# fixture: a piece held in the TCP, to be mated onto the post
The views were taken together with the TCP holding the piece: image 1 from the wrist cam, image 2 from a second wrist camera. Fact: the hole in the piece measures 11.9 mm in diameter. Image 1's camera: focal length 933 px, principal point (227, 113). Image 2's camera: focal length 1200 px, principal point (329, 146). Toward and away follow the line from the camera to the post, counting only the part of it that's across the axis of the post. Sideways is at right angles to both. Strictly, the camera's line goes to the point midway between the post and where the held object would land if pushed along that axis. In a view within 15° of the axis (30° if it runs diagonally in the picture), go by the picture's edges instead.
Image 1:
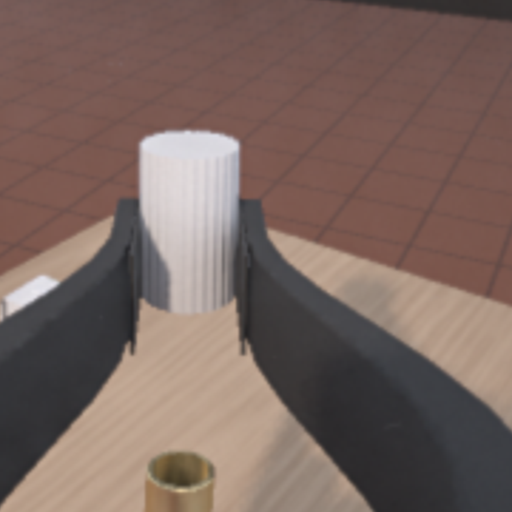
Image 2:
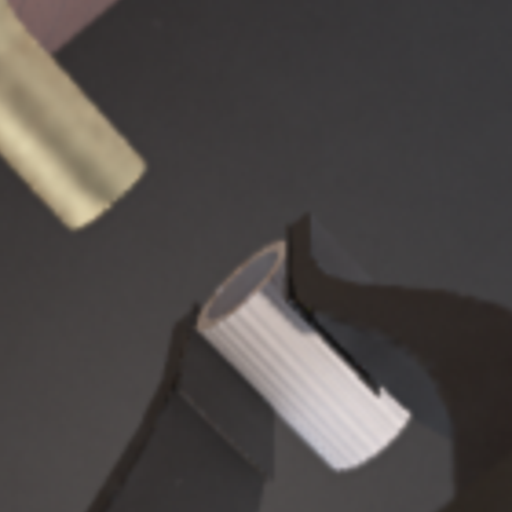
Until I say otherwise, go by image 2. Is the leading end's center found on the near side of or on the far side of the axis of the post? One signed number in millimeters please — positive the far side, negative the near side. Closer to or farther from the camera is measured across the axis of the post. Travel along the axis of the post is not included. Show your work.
Image 2: leading end at (242, 284), post at (108, 197)
Image 1: leading end at (188, 292), post at (180, 469)
Let g be the gap along the axis, d the offset away from image 2's camera, and s the offset to the right in image 2
s ≈ 4.6 mm
In image 2 it looks 19.0 mm out along the axis: 0.99 g - 0.16 d = 19.0
In image 1 it looks 26.8 mm out along the axis: 0.83 g + 0.53 d + 0.14 s = 26.8
Solving: g = 21.7 mm, d = 15.4 mm
=> 15.4
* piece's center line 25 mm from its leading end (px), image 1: (190, 144)
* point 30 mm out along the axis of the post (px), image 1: (192, 283)
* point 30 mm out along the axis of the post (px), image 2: (285, 392)
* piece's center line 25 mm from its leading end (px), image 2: (373, 421)
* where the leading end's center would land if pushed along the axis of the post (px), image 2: (126, 154)
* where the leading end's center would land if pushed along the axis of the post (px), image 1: (180, 413)
